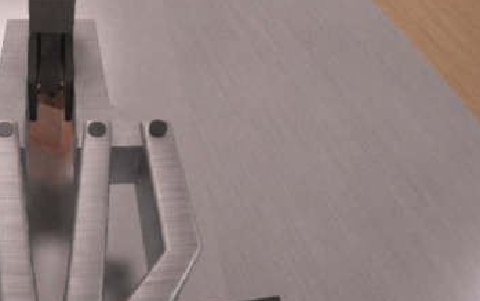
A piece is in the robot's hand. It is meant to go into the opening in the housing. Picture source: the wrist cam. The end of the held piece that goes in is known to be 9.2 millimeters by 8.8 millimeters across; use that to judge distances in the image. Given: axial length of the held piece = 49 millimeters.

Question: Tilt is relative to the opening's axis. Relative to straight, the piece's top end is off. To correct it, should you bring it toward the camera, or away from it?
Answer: away

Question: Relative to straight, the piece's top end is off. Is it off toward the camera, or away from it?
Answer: toward

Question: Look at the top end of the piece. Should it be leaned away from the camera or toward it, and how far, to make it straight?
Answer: Away from the camera, 6 degrees

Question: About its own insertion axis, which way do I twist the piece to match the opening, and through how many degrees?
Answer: Clockwise, through 23 degrees.

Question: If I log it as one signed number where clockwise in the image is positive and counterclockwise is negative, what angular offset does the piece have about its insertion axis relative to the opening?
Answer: -23°
